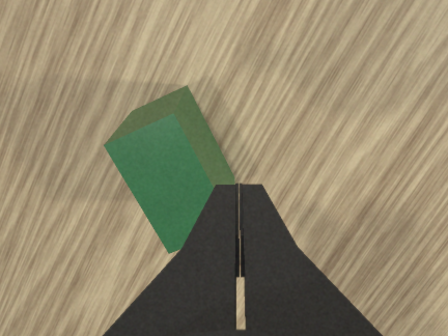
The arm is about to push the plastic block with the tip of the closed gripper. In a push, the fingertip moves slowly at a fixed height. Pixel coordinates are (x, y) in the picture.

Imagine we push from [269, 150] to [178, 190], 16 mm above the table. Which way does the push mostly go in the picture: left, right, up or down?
left

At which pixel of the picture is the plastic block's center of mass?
[178, 163]

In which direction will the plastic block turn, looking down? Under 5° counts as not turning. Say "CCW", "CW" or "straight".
CW
